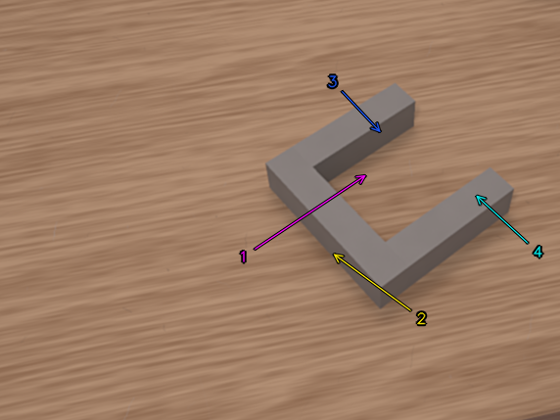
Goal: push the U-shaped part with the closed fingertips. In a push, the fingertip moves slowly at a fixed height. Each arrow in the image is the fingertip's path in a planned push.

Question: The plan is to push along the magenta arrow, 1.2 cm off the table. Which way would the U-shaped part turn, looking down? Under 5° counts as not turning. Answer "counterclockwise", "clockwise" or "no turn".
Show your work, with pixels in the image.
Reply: The push goes from (254, 249) to (364, 175).
In the image, it goes mostly right.
The center of mass is at (375, 196).
The push's line passes above the center of mass.
Pushing right, above the center of mass, turns it clockwise.
Answer: clockwise
